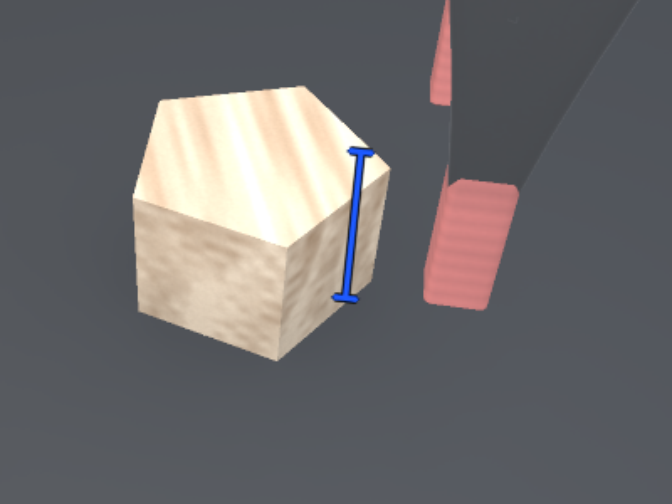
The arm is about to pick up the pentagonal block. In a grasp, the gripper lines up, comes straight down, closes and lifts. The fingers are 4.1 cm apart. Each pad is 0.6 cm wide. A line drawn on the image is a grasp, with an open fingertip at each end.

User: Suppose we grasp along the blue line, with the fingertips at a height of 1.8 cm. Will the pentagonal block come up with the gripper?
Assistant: No.
